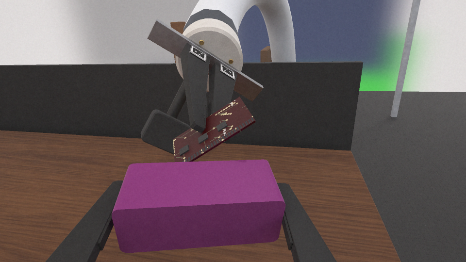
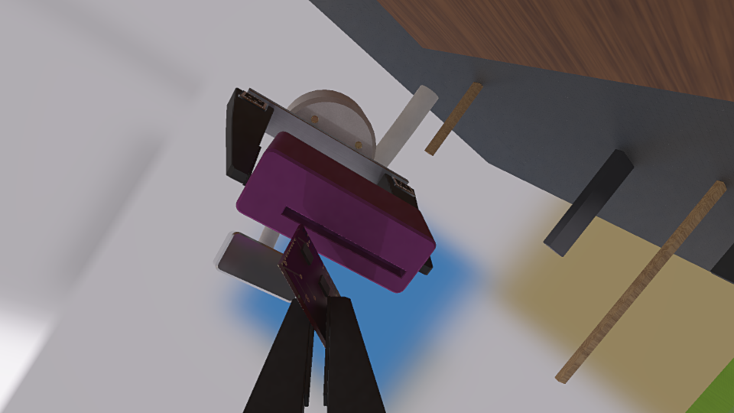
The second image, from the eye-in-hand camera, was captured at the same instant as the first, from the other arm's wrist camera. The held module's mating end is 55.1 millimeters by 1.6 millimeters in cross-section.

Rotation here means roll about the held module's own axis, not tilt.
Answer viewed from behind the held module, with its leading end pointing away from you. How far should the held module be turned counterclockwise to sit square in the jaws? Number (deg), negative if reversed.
-26

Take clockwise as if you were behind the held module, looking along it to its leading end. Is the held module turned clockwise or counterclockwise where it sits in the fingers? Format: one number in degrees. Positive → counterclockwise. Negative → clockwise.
26

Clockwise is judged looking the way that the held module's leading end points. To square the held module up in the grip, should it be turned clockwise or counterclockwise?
clockwise

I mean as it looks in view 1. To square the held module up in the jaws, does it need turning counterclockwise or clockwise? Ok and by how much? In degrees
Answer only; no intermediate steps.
26 degrees counterclockwise
